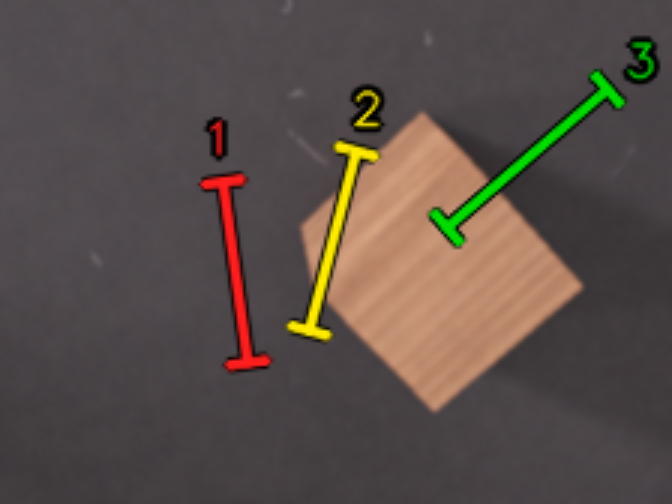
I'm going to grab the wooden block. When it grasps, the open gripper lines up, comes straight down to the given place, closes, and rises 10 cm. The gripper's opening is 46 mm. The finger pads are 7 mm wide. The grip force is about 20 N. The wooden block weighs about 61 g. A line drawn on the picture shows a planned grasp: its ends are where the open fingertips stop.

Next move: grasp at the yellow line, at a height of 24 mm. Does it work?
No.
